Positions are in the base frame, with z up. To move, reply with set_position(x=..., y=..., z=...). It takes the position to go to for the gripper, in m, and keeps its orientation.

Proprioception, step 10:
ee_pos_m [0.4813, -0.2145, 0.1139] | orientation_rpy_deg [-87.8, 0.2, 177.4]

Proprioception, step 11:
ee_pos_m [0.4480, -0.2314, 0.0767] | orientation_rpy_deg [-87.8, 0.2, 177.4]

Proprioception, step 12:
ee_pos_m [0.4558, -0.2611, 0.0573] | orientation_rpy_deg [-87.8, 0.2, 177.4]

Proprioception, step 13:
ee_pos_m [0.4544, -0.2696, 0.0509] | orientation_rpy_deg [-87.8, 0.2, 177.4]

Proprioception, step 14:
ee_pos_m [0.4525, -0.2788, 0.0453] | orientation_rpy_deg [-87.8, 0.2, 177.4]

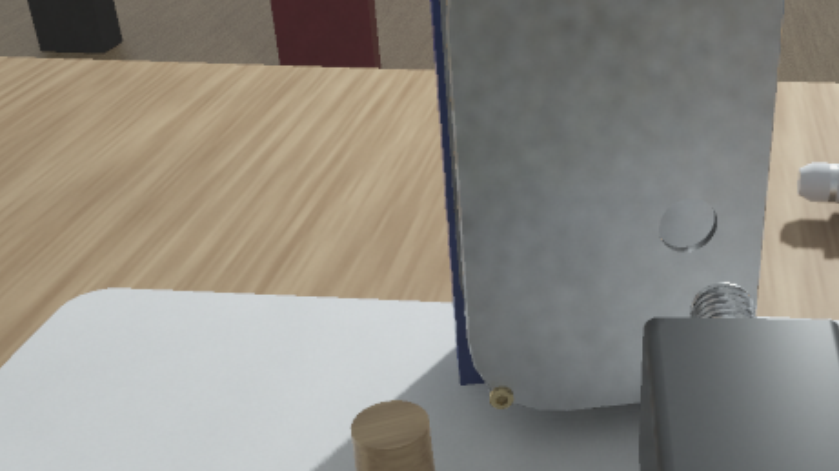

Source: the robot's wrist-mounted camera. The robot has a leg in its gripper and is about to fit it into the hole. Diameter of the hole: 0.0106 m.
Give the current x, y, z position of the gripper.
[0.4525, -0.2788, 0.0453]
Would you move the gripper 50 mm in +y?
set_position(x=0.4525, y=-0.2288, z=0.0453)
